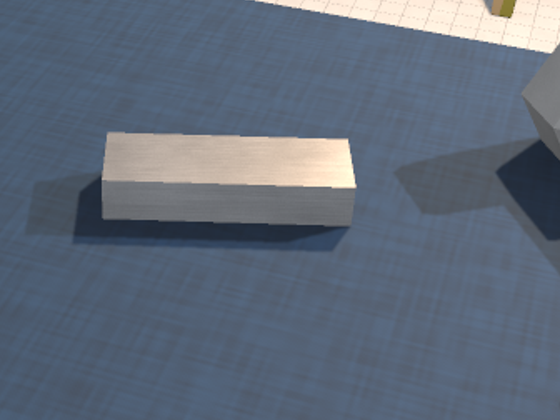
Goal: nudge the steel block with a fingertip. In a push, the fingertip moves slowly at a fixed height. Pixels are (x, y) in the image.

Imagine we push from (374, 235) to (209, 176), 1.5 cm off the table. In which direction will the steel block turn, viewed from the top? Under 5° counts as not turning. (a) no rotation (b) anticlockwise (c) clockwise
a
